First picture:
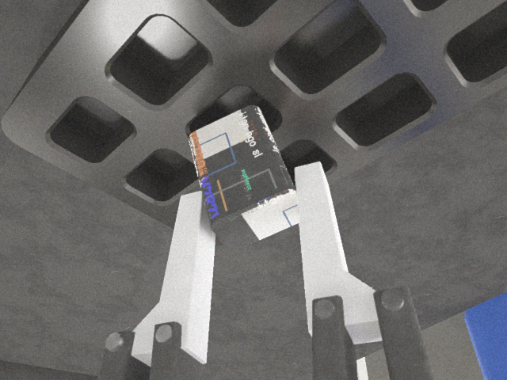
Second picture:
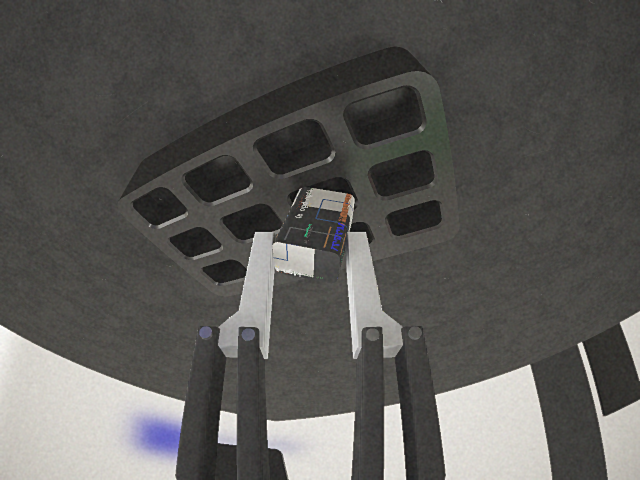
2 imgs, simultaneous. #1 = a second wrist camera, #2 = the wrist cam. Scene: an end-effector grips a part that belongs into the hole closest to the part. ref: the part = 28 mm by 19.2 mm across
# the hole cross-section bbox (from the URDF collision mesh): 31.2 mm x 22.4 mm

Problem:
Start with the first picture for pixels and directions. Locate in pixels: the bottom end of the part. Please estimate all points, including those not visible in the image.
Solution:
[230, 136]
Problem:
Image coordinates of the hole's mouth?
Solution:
[233, 125]
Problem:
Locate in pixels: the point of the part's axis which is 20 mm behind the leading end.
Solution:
[243, 174]
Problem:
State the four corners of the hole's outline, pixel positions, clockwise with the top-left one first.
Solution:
[183, 130], [241, 82], [284, 120], [226, 161]
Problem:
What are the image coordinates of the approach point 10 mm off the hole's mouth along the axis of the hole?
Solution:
[232, 143]
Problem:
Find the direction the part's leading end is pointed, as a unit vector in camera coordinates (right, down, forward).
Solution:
[-0.26, -0.74, 0.62]
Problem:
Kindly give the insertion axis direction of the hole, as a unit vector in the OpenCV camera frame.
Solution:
[0.01, -0.75, 0.66]
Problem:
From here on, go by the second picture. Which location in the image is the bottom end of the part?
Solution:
[326, 205]
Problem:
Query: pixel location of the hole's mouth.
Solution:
[323, 201]
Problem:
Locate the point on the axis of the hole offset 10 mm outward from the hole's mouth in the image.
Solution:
[323, 215]
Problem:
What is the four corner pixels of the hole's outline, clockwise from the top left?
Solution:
[286, 196], [344, 176], [358, 207], [304, 223]
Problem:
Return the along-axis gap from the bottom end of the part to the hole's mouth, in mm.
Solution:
4.3
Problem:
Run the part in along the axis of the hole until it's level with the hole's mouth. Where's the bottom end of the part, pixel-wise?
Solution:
[325, 200]
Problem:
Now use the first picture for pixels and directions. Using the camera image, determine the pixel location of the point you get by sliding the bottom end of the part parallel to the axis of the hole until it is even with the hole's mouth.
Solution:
[231, 128]
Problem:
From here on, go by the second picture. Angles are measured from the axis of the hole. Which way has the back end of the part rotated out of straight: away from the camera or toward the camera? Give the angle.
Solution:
Toward the camera, 7°
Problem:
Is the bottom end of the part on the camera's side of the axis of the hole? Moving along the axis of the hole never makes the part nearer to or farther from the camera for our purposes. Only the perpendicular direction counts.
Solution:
Yes
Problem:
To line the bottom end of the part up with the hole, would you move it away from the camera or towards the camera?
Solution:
Away
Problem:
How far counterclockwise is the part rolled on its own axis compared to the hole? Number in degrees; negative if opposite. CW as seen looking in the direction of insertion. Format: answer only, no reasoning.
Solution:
-24
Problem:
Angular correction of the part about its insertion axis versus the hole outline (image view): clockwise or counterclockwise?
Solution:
counterclockwise
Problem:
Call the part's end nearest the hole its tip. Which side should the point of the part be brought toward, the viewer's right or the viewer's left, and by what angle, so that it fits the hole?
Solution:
The viewer's left, 14°
